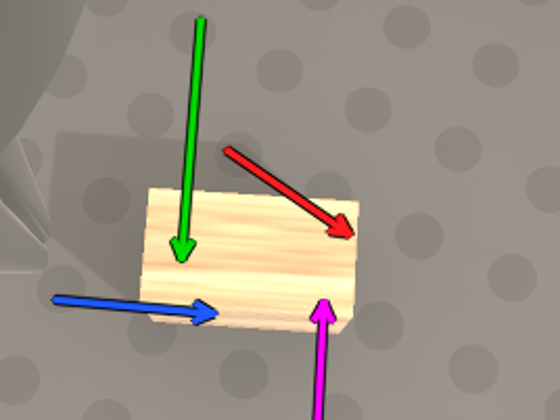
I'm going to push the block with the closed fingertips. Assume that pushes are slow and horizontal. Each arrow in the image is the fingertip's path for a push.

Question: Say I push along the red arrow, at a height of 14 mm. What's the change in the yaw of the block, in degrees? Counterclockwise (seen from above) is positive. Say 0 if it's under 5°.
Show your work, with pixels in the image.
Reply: The push goes from [227, 150] to [348, 233].
In the image, it goes mostly right.
The center of mass is at [249, 265].
The push's line passes above the center of mass.
Pushing right, above the center of mass, turns it clockwise.
Answer: -22
